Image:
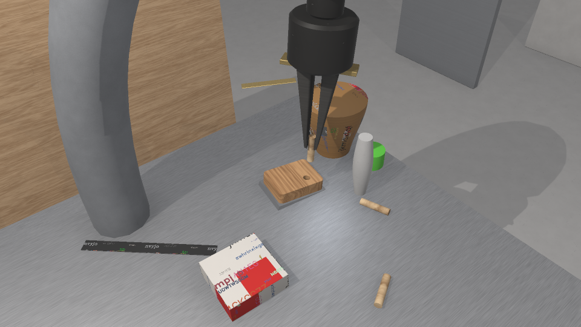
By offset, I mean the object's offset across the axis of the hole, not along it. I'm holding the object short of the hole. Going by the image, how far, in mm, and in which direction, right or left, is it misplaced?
3 mm, right
